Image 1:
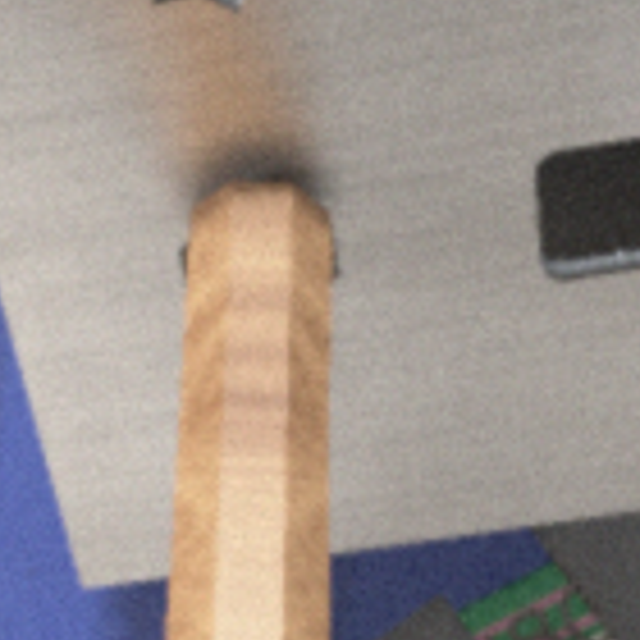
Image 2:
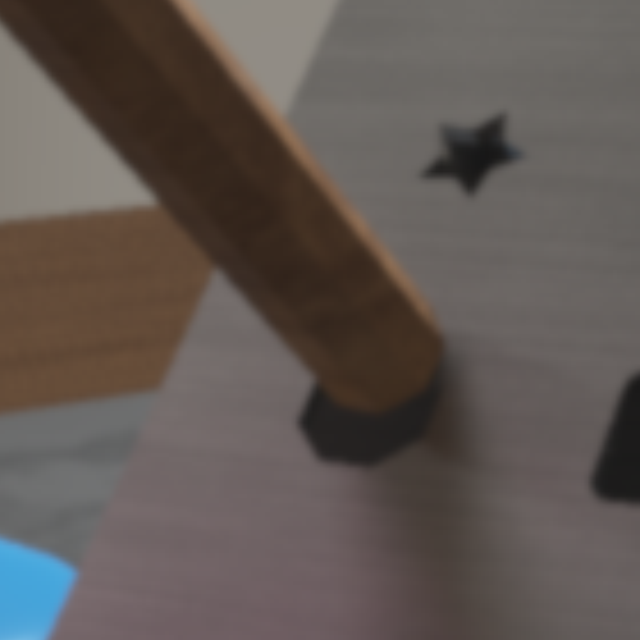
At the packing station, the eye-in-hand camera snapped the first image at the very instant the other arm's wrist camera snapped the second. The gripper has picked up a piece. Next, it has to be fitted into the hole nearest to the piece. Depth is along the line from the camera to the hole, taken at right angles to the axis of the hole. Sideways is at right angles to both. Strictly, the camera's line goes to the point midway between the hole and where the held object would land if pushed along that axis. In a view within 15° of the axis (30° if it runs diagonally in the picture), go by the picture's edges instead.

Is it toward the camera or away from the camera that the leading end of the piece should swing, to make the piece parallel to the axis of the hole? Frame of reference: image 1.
away

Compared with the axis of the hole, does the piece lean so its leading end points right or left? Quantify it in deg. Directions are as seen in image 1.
right, 5.6°

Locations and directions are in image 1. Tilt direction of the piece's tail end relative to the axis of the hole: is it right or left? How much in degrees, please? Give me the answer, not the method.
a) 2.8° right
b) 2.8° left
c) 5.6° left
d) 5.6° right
c

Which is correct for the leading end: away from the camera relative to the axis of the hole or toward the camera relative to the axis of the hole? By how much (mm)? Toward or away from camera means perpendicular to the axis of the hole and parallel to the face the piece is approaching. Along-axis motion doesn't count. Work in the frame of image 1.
toward, 4.2 mm

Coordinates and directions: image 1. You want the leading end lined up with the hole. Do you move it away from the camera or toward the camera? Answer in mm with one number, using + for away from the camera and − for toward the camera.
4.2

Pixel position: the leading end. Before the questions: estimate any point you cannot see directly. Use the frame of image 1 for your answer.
(260, 227)

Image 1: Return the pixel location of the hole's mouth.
(259, 264)

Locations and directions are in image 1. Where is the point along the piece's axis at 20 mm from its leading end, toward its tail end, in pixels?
(253, 437)

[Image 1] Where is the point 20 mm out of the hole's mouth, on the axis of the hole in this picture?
(279, 449)

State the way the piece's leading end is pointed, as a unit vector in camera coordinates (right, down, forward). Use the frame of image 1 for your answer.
[0.07, -0.80, 0.60]

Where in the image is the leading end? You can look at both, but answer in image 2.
(388, 360)

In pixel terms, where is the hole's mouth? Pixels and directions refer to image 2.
(368, 406)

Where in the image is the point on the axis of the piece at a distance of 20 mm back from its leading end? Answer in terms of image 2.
(274, 223)

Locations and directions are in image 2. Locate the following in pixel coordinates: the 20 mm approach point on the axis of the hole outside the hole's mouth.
(285, 251)

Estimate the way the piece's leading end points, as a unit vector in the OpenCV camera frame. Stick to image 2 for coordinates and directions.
[0.46, 0.47, 0.76]

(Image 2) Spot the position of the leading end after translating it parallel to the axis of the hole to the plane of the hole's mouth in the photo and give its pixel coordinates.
(391, 366)

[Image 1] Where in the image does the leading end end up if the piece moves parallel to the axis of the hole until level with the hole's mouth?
(259, 219)

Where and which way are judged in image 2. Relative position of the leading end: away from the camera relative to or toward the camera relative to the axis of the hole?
away

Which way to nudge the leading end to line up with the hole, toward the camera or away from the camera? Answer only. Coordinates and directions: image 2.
toward

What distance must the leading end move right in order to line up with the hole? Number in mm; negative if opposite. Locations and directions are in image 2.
-3.2

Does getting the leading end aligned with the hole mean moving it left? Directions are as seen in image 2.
yes
